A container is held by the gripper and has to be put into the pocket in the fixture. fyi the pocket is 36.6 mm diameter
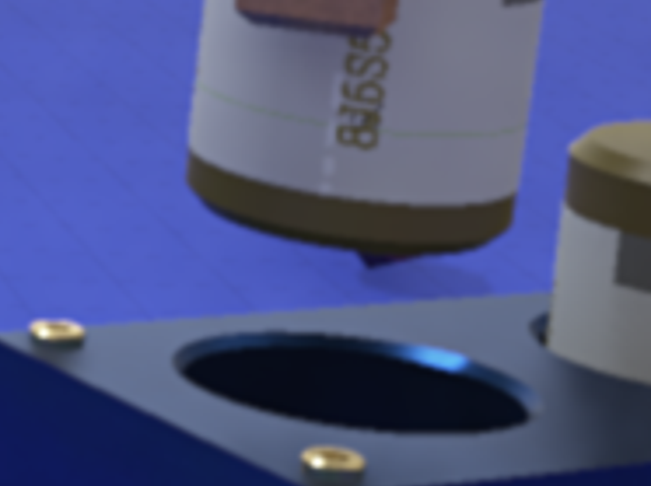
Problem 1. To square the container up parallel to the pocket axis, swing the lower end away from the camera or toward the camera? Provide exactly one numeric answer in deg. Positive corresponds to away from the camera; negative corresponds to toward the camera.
-1.0
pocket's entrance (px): [355, 380]
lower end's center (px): [344, 217]
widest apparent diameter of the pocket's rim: 349 px
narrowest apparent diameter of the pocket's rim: 87 px
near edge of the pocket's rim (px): [351, 426]
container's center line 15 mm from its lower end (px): [362, 81]
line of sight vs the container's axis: 76.8°
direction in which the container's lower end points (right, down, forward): [-0.08, 0.98, 0.18]
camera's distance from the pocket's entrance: 37.1 cm
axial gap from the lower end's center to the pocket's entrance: 0.0176 m
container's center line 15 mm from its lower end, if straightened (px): [358, 80]
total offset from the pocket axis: 0.0030 m
